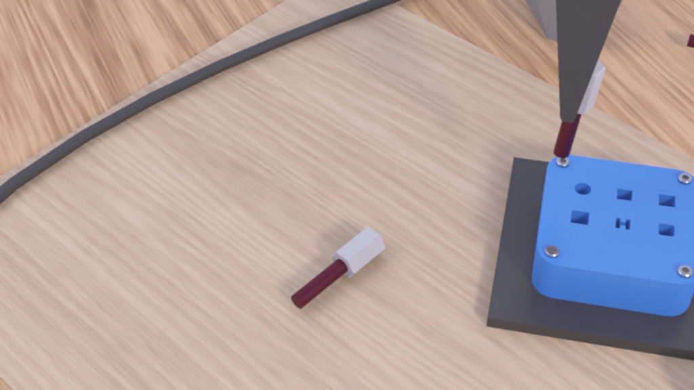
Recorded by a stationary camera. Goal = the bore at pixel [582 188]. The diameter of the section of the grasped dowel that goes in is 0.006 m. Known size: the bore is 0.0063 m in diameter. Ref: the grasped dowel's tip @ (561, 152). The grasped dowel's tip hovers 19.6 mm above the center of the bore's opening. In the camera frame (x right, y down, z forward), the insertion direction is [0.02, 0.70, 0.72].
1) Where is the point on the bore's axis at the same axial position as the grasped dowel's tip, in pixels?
(590, 151)
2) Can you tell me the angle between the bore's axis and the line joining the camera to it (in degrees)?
46
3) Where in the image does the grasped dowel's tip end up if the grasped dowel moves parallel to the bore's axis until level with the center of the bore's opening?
(555, 190)
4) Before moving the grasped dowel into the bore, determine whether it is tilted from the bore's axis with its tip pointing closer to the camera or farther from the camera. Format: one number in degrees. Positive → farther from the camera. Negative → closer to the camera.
1
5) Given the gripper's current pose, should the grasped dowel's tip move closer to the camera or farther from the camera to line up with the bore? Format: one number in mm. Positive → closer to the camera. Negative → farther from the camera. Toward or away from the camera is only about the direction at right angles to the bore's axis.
-3.4
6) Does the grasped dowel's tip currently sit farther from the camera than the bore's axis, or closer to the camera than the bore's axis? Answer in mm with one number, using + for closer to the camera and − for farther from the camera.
3.4
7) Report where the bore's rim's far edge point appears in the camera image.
(583, 183)
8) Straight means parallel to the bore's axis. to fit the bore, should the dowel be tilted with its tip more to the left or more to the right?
right
